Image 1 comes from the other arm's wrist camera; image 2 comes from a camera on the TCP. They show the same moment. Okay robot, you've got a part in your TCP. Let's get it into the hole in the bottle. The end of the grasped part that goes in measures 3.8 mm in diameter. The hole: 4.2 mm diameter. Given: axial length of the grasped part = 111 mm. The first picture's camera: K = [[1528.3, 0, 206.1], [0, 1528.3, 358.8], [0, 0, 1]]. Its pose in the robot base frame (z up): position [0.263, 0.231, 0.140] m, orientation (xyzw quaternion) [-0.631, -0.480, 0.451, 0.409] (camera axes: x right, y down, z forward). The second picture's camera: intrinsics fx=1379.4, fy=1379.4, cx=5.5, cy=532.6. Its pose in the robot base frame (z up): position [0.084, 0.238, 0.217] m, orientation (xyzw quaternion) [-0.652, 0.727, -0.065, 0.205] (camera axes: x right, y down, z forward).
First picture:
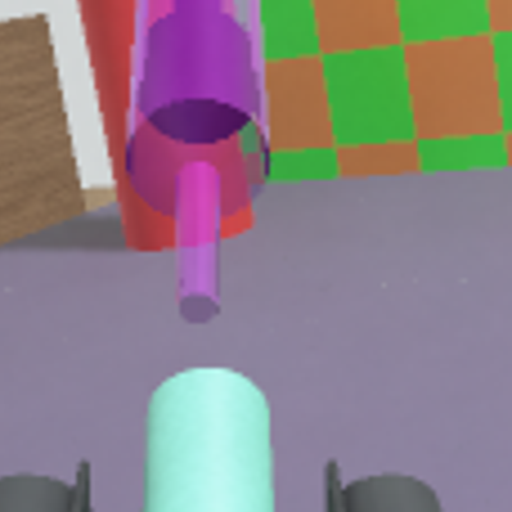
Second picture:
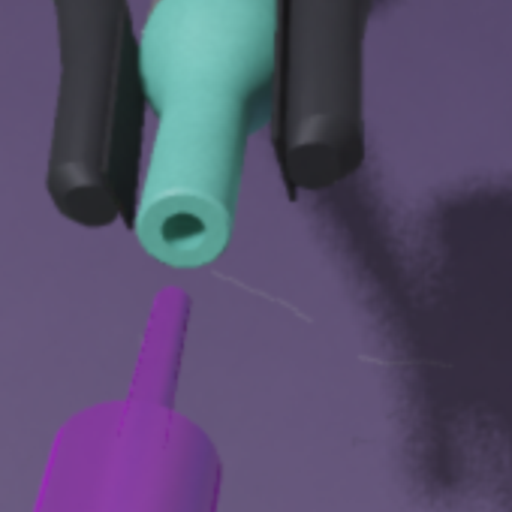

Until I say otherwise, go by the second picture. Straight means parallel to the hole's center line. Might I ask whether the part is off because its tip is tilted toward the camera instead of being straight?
No
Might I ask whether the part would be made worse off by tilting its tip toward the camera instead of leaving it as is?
No
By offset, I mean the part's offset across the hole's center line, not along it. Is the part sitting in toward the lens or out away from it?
in
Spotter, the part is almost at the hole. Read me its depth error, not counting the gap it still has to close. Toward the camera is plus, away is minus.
+1.2 mm
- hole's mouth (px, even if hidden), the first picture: (208, 413)
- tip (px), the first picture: (198, 308)
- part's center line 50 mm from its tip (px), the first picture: (198, 12)
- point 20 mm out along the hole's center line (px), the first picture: (207, 261)
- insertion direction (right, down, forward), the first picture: [0.00, 0.60, -0.80]
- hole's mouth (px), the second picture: (183, 231)
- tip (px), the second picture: (172, 301)
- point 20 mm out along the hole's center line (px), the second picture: (154, 374)
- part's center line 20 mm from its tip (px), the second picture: (138, 455)
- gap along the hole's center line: 11.8 mm
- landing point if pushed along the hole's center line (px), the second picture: (188, 221)
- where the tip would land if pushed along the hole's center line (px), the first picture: (197, 402)
